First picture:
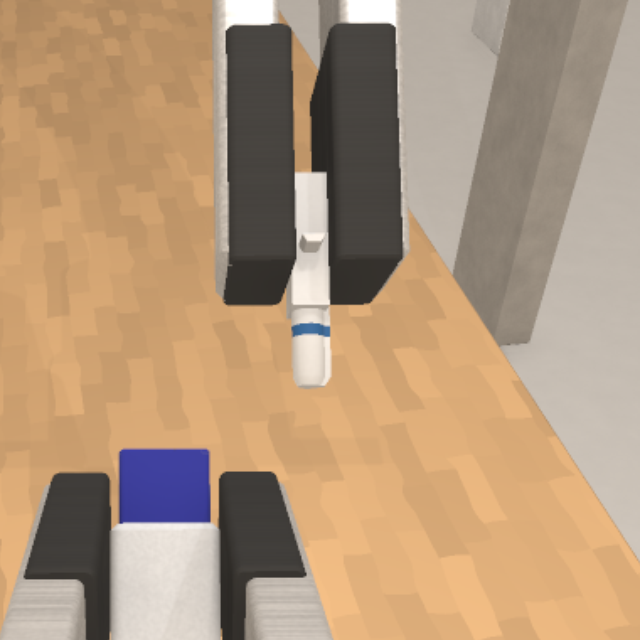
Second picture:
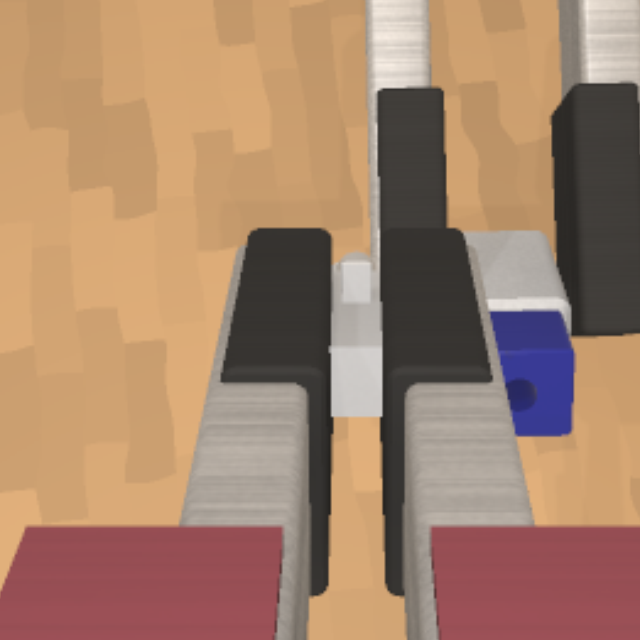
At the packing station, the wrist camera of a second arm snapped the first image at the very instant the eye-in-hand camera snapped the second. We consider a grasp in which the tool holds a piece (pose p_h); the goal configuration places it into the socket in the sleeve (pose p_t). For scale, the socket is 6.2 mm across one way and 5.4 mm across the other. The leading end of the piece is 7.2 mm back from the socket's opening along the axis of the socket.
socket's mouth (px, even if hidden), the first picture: [164, 454]
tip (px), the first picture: [309, 386]
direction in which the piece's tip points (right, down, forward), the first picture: [0.01, 0.99, -0.11]
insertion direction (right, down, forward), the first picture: [0.01, 0.99, -0.13]
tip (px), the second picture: [356, 265]
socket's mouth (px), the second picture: [518, 395]
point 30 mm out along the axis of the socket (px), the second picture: [545, 515]
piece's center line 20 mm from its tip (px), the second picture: [356, 330]
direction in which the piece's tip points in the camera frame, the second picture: [0.01, -0.35, 0.94]
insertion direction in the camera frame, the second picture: [0.00, -0.37, 0.93]
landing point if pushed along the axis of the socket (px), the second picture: [356, 243]
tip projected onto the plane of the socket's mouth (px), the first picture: [310, 431]
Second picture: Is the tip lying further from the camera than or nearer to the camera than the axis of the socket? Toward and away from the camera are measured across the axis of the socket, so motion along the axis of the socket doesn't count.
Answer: nearer
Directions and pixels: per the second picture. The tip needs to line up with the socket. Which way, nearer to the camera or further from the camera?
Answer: further
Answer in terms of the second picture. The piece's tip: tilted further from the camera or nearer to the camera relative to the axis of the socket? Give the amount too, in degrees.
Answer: 1° further
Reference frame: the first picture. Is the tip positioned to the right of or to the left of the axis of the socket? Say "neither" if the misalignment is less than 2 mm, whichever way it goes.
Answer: right
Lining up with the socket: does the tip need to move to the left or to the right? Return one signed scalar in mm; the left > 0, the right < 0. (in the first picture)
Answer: 24.6
